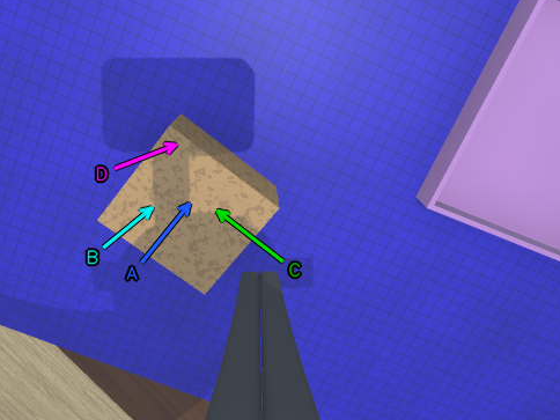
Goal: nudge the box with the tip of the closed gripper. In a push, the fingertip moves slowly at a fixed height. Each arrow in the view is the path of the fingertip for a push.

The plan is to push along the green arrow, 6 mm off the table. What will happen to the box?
It slides along with almost no turn.
